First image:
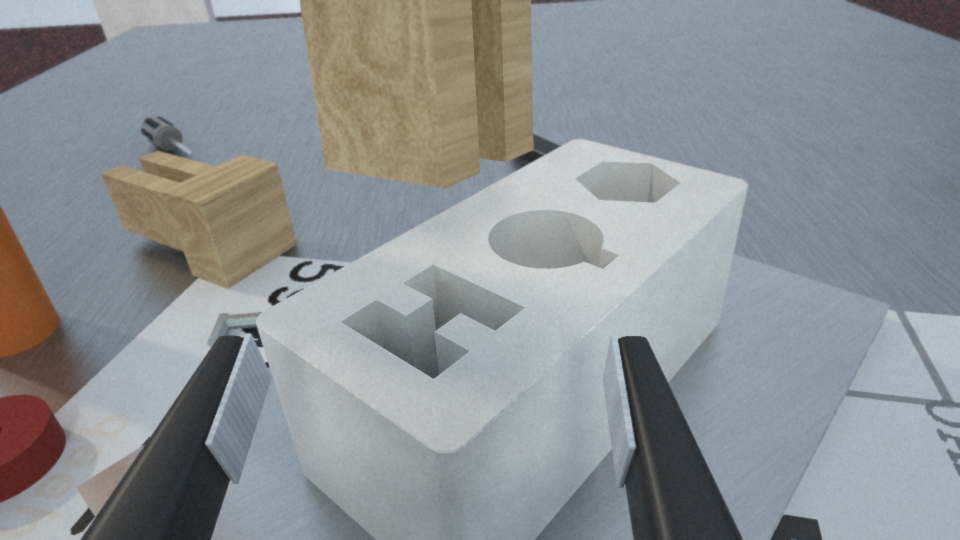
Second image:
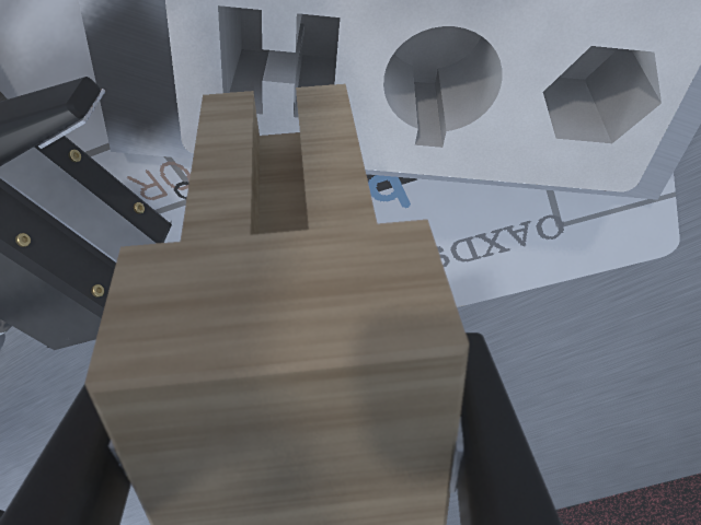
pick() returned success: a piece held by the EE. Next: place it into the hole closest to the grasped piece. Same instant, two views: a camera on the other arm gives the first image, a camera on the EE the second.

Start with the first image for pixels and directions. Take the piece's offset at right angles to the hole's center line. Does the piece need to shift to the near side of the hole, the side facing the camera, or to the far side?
near
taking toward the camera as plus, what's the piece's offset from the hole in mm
-4.1 mm
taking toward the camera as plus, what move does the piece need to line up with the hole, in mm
+4.1 mm
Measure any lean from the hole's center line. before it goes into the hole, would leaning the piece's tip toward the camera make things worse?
yes
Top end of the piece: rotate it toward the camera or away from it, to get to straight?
Toward
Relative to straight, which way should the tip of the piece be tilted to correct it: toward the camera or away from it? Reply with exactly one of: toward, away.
away
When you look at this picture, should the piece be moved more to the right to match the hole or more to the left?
left
